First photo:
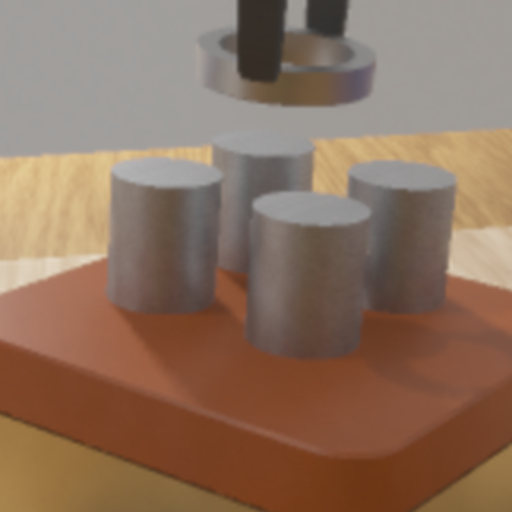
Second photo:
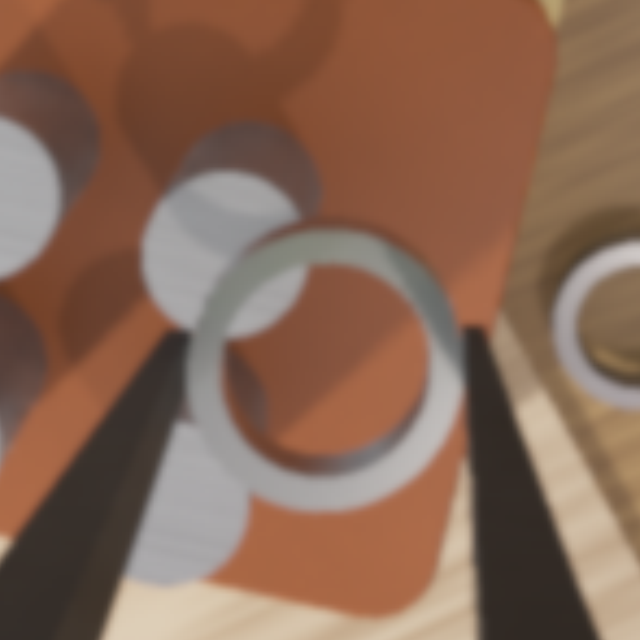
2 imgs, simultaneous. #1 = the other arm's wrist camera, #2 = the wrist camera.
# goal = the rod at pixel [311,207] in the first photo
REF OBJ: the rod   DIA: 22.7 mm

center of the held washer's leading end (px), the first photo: (283, 81)
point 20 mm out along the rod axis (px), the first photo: (319, 107)
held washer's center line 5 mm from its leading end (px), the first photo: (286, 54)
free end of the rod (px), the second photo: (225, 254)
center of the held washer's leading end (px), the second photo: (327, 350)
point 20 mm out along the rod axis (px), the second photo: (204, 311)
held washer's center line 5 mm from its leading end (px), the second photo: (326, 365)
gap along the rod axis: 27.5 mm
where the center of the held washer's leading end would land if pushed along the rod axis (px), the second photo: (340, 267)
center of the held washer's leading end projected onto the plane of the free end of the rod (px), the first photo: (273, 226)

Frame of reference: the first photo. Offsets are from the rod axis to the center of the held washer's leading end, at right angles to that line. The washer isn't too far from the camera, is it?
No, it isn't.

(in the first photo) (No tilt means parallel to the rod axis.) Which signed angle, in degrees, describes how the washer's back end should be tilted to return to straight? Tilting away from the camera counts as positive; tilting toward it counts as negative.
+3.3°

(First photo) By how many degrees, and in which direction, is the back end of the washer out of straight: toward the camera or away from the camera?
3.3°, toward the camera

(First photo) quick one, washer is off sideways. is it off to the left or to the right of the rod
to the left

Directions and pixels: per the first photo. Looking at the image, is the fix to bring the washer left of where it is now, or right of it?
The fix is to bring it right.
